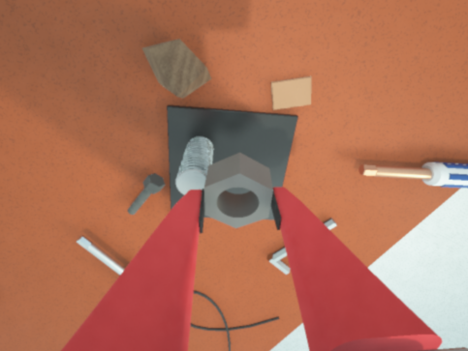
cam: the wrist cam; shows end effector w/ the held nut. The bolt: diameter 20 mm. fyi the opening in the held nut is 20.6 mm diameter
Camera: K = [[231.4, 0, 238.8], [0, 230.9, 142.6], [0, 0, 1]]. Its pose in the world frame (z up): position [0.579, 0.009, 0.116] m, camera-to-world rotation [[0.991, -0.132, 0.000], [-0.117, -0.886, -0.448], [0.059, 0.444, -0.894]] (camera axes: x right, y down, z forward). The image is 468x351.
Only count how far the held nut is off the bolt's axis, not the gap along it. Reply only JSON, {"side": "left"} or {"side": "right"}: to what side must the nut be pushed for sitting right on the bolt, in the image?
{"side": "left"}

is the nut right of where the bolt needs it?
yes

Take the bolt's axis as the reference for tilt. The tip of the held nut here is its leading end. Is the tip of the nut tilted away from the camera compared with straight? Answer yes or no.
no

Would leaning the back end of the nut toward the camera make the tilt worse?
No

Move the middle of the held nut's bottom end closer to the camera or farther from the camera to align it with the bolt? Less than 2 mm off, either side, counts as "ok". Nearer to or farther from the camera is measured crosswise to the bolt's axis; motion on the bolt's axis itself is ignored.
Farther

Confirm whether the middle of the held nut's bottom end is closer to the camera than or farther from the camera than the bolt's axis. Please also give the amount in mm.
Closer, 7.7 mm

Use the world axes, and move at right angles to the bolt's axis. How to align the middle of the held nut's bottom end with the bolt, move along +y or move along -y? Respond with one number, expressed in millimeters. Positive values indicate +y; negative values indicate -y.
-2.2

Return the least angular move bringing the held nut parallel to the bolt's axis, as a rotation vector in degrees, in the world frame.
[-5, 4, 0]

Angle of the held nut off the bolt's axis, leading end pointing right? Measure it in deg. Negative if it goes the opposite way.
3

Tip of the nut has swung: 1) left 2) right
2

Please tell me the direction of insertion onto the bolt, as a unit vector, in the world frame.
[0.00, 0.00, -1.00]

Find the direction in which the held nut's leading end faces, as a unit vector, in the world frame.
[0.08, 0.08, -0.99]

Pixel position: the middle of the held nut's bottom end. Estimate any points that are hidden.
[238, 180]

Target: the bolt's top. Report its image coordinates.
[192, 184]

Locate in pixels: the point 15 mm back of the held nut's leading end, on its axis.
[237, 200]

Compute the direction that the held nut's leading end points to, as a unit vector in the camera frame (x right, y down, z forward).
[0.01, -0.52, 0.85]

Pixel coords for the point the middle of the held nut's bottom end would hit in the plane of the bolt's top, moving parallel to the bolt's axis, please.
[237, 175]
